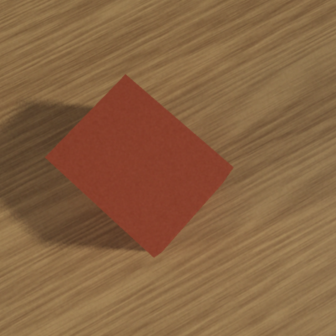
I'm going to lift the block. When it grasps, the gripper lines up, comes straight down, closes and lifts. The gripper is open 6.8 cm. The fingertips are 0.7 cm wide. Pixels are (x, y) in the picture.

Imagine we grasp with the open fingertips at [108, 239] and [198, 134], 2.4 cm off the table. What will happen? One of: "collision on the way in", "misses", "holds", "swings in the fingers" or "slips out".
holds
